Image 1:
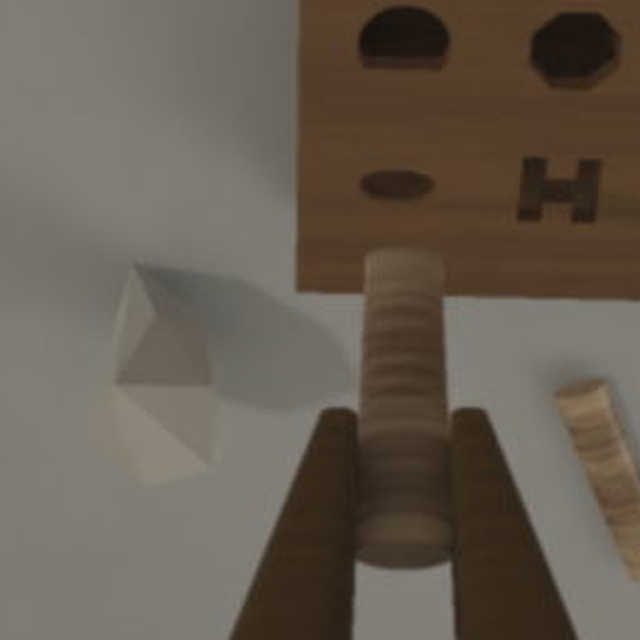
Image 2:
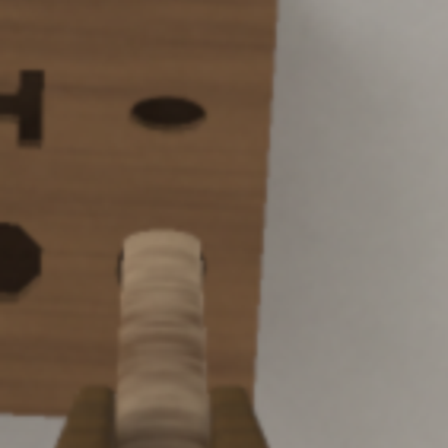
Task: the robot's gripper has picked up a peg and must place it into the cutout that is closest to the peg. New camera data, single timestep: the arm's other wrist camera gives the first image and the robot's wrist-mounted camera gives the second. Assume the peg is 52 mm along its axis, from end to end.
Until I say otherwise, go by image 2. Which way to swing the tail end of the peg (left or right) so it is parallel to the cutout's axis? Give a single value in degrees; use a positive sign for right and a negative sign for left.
-1
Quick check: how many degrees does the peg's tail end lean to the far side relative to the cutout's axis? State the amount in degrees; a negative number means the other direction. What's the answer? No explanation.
8
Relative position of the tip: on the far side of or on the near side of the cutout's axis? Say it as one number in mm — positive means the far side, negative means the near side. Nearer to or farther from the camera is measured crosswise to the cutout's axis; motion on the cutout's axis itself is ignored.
8.0
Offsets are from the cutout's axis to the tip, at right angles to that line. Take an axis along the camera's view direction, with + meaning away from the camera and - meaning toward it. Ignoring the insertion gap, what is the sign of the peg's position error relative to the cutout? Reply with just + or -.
+
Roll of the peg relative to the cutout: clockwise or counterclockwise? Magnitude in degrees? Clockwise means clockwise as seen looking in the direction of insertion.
counterclockwise, 2°
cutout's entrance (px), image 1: (397, 186)
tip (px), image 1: (403, 257)
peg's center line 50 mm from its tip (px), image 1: (403, 542)
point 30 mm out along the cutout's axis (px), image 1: (400, 327)
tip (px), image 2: (162, 242)
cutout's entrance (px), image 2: (168, 115)
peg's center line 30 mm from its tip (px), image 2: (162, 394)
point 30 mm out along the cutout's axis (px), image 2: (165, 196)
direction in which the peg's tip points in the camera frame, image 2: [0.00, -0.32, 0.95]
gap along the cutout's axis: 25.9 mm
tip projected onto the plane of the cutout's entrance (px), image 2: (164, 167)
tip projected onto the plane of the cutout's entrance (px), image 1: (400, 142)
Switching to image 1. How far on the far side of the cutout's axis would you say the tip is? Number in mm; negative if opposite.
-8.0
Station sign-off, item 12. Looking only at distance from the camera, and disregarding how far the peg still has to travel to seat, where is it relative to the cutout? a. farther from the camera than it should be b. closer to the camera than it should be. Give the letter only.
b
